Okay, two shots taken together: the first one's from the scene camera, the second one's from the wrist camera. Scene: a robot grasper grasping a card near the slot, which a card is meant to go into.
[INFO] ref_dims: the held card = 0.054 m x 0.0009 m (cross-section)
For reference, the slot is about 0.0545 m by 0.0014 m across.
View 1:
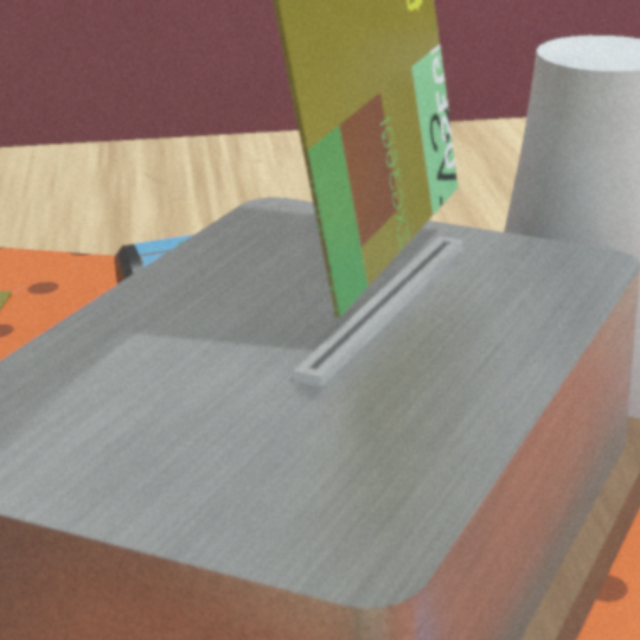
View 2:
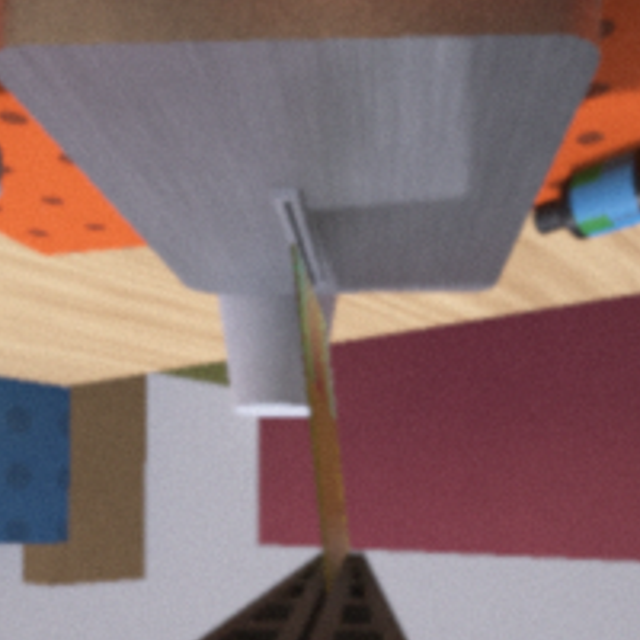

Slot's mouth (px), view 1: (386, 298)
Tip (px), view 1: (403, 247)
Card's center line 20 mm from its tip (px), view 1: (385, 135)
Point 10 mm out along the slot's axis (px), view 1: (385, 243)
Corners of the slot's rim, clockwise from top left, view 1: (310, 365), (442, 242), (449, 243), (318, 367)
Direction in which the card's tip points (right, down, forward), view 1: [0.11, 0.85, 0.51]
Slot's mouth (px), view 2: (303, 251)
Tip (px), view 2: (310, 288)
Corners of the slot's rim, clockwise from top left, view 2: (283, 204), (291, 204), (317, 285), (311, 285)
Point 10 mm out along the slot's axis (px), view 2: (302, 295)
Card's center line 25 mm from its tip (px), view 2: (321, 392)
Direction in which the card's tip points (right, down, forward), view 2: [-0.11, -0.99, 0.06]
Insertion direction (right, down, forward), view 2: [0.01, -1.00, 0.00]
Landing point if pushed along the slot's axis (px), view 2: (311, 264)
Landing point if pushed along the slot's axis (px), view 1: (403, 277)

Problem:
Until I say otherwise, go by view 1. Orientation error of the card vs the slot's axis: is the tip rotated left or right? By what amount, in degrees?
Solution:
8° right

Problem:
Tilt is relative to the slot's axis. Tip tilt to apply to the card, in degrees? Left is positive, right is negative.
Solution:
+8°

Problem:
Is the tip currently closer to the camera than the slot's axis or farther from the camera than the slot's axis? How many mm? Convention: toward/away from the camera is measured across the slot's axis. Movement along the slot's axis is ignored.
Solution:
8.5 mm farther
